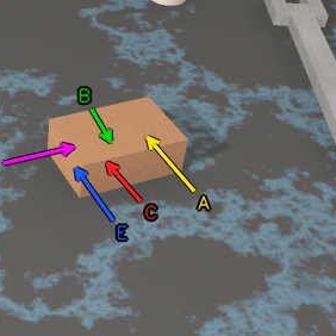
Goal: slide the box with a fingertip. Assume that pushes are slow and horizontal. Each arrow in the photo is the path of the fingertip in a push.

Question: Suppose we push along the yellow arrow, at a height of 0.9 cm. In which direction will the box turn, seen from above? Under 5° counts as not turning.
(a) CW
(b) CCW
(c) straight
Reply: b
